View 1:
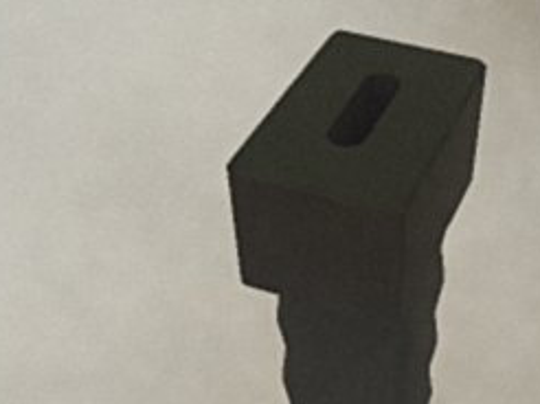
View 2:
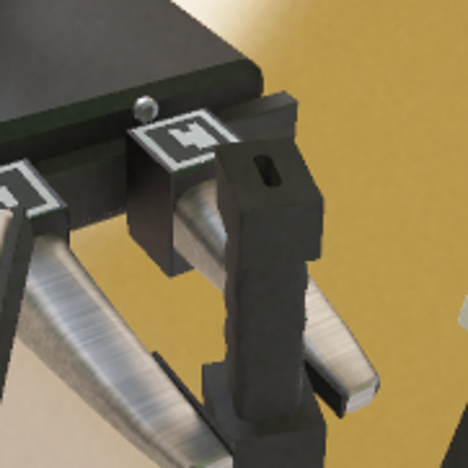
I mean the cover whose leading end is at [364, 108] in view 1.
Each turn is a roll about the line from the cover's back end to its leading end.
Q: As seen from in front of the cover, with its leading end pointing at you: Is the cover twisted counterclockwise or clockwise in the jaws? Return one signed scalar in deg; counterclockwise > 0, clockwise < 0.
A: -21
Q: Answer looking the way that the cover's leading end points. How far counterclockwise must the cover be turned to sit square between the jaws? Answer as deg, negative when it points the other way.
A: -21
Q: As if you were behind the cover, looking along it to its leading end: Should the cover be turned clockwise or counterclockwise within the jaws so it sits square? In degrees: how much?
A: Clockwise, 21 degrees
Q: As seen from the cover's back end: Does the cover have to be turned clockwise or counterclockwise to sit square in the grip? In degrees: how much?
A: Clockwise, 21 degrees
